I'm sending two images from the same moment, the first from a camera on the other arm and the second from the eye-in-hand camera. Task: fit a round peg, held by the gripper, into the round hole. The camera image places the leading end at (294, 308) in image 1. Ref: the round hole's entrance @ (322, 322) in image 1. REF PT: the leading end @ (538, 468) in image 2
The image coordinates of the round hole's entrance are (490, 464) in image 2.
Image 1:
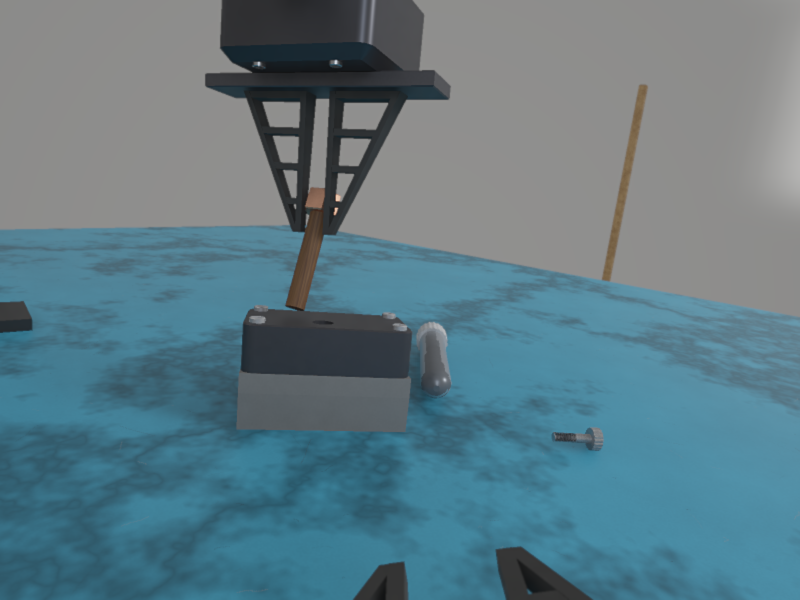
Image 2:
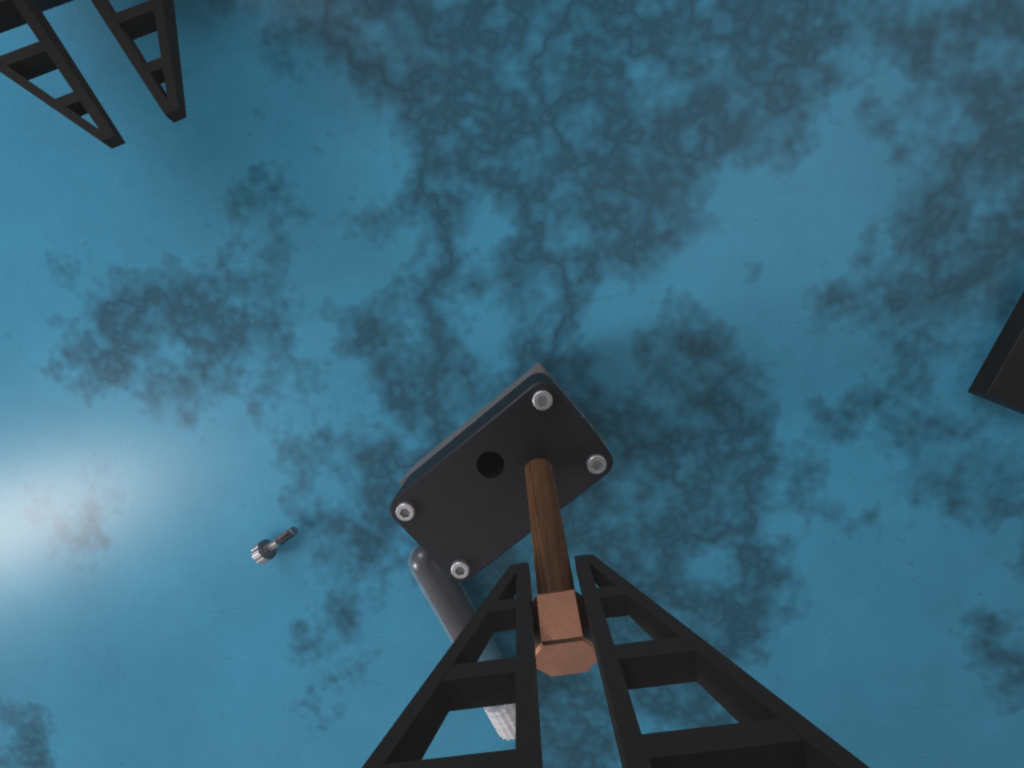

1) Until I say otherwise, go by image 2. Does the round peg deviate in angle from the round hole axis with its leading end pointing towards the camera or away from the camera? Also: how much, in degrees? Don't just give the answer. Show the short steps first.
Leading end at (538, 468)
50 mm back along its center line: (563, 641)
If it were straight, that would be at (554, 571)
The difference has a component of 82.6 px away from the camera
At about 4.57 px/mm, that's 82.6 / 4.57 = 18.1 mm
Its rear end leans asin(18.1 / 50) = 21° that way, so its leading end points towards the camera
Answer: Towards, 21°
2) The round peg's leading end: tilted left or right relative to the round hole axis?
Left
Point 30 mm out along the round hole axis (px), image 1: (328, 250)
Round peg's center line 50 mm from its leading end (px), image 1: (323, 200)
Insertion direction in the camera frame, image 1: [-0.09, 0.98, 0.15]
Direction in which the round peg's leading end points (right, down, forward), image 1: [-0.22, 0.96, -0.20]
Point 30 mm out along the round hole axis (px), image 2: (482, 510)
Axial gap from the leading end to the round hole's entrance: 3.8 mm
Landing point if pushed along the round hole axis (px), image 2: (537, 464)
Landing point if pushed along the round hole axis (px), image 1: (294, 316)
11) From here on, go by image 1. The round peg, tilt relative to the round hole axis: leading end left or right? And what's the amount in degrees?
Left, 10°
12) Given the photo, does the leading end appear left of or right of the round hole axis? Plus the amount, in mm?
Left, 12.1 mm
